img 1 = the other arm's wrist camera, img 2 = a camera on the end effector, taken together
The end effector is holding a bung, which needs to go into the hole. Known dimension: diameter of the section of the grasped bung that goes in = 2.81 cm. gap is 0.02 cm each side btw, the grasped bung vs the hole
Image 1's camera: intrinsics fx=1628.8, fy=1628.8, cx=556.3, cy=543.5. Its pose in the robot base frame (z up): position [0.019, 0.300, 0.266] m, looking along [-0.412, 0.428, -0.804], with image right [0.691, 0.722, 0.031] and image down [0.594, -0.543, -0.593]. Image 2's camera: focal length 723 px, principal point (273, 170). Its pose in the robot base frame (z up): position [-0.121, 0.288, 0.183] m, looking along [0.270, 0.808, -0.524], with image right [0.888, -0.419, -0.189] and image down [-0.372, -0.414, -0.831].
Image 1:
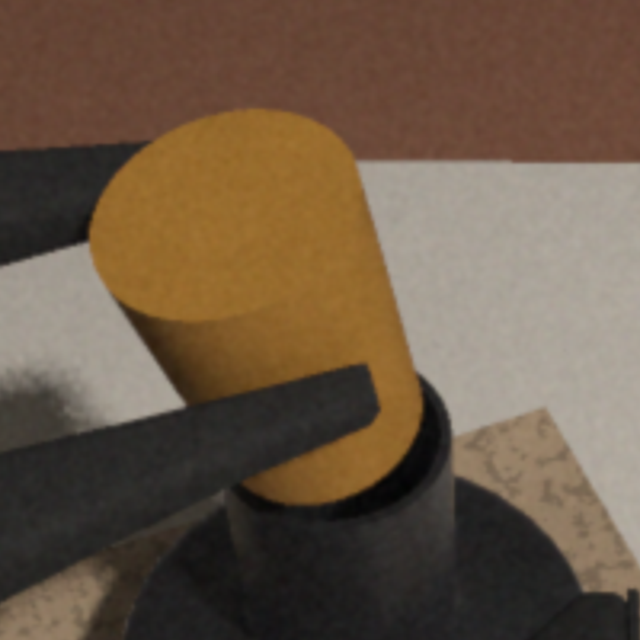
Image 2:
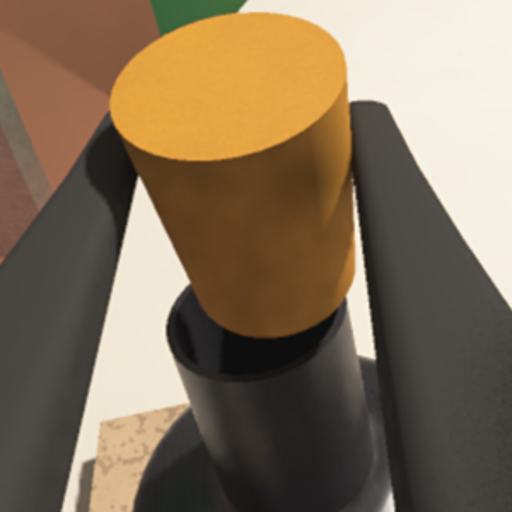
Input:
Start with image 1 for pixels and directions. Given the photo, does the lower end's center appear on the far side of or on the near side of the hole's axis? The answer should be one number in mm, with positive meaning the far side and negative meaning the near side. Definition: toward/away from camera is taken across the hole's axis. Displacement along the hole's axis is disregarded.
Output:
-6

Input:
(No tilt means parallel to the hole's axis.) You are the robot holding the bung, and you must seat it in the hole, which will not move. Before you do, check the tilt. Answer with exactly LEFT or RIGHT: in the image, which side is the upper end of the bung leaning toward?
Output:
LEFT

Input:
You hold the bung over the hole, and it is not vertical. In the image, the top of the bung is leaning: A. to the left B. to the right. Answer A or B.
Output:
A

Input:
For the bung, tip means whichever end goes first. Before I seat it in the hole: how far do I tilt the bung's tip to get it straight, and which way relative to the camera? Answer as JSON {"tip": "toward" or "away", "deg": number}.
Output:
{"tip": "toward", "deg": 3}
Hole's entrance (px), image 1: (333, 435)
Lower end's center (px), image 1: (320, 416)
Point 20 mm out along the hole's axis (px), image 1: (320, 330)
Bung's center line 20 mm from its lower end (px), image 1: (273, 316)
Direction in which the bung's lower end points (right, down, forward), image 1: [0.15, 0.51, 0.85]
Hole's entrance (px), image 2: (255, 309)
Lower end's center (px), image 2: (274, 267)
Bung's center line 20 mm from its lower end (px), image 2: (252, 178)
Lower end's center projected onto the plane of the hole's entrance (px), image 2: (285, 314)
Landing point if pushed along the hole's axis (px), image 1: (327, 468)
